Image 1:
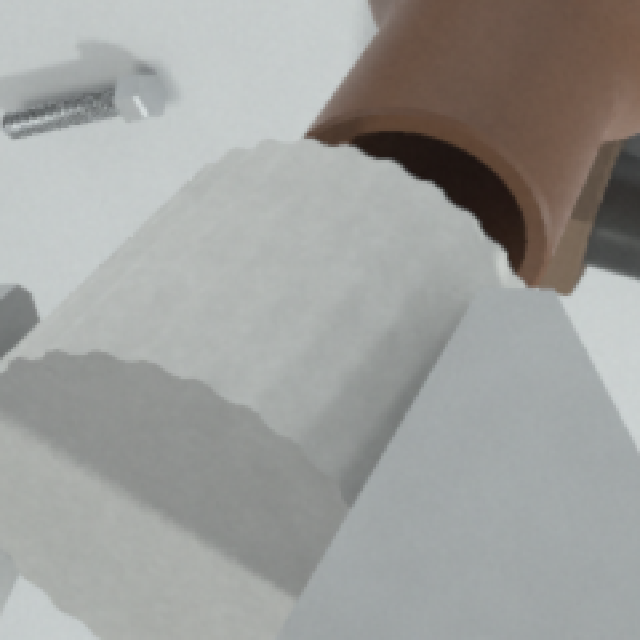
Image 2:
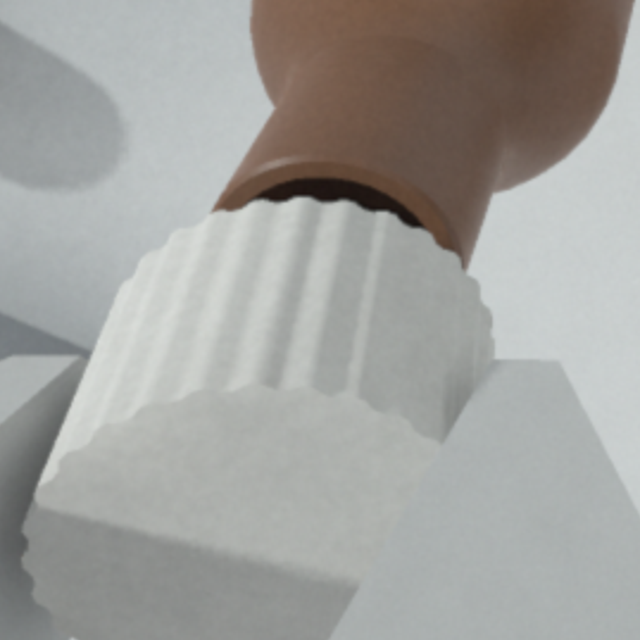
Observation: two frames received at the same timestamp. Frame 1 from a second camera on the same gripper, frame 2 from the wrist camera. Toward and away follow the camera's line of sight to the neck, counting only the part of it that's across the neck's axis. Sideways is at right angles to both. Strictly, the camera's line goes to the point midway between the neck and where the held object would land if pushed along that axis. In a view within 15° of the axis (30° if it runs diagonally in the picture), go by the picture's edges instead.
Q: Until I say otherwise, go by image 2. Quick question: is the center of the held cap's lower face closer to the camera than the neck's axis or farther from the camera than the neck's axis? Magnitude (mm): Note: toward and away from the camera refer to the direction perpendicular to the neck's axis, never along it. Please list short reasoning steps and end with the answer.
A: Image 2: leading end at (307, 347), neck at (334, 262)
Image 1: leading end at (355, 302), neck at (415, 223)
Let g be the gap along the axis, d the offset away from image 2's camera, and s the offset to the right in image 2
s ≈ 0.8 mm
In image 2 it looks 5.6 mm out along the axis: 0.65 g + 0.76 d = 5.6
In image 1 it looks 5.4 mm out along the axis: 0.69 g - 0.72 d + 0.02 s = 5.4
Solving: g = 8.2 mm, d = 0.4 mm
So: 0.4 mm farther
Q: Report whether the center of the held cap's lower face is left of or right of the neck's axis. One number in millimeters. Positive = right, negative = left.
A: 0.8
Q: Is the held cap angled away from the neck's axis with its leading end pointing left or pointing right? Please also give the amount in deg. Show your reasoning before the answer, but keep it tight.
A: Leading end at (307, 347)
10 mm back along its center line: (283, 457)
If it were straight, that would be at (256, 460)
The difference has a component of 23.8 px right
At about 17.81 px/mm, that's 23.8 / 17.81 = 1.3 mm
Its back end leans asin(1.3 / 10) = 7° that way, so its leading end points left
So: 7° left
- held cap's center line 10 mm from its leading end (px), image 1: (254, 427)
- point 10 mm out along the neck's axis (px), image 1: (353, 333)
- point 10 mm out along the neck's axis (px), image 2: (289, 358)
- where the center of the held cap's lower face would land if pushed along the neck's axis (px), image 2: (343, 269)
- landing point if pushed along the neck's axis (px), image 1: (406, 214)
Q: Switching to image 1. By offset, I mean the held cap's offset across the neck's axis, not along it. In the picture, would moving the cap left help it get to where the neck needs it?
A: No
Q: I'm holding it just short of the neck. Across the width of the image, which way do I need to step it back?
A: To the right.
